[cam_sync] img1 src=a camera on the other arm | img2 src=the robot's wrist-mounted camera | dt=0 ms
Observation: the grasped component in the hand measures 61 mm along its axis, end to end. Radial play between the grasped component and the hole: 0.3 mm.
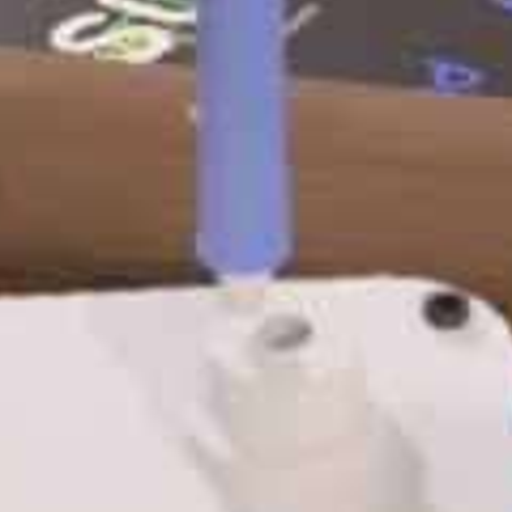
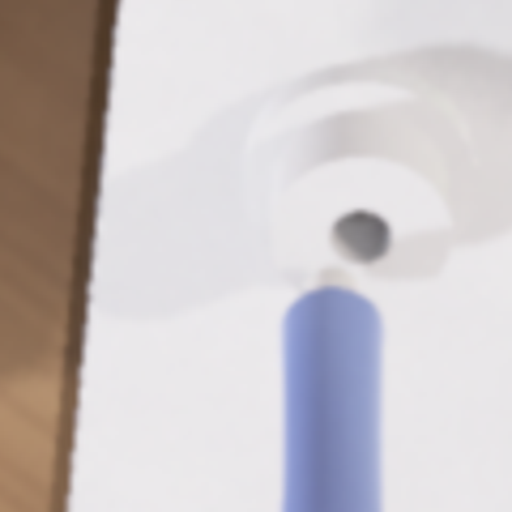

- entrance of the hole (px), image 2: [361, 237]
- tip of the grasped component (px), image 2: [332, 283]
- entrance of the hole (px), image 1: [285, 331]

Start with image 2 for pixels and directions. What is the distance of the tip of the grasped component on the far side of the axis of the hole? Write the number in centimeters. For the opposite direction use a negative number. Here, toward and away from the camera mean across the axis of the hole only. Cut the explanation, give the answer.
0.27

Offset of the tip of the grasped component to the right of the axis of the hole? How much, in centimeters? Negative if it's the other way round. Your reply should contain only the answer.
-0.20

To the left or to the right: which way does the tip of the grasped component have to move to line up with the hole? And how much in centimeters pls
0.20 cm right
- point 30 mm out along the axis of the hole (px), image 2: [366, 511]

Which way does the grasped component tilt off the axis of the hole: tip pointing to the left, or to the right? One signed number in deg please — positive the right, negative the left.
0
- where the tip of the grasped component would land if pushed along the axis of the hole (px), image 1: [245, 321]
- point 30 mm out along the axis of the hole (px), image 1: [283, 6]
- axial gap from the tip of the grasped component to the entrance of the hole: 0.16 cm
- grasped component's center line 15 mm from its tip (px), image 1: [242, 149]
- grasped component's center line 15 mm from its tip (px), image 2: [332, 413]
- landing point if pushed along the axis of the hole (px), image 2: [332, 271]
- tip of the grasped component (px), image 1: [245, 305]
